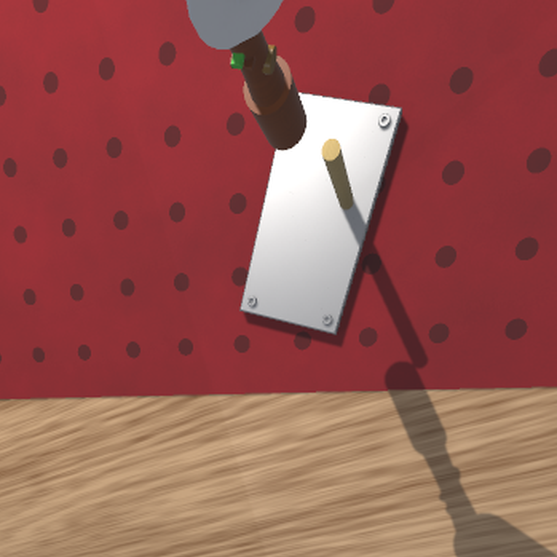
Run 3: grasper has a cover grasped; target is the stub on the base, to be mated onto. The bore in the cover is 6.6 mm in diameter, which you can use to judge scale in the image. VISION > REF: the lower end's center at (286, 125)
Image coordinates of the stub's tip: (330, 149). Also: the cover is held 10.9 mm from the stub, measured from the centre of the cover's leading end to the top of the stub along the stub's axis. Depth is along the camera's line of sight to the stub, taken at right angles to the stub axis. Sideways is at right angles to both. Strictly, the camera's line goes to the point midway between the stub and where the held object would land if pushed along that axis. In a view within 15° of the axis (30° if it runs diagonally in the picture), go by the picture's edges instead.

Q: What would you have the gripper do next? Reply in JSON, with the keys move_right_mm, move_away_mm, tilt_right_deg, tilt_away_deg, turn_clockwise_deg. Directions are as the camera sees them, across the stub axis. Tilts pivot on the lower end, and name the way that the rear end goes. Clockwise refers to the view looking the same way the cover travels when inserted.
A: {"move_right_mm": 9.8, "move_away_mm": -9.4, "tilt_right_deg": 0, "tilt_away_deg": -2, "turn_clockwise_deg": 0}
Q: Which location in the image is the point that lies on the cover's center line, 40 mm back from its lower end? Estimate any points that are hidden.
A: (250, 49)
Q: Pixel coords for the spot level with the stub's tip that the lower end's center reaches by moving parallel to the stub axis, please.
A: (292, 139)
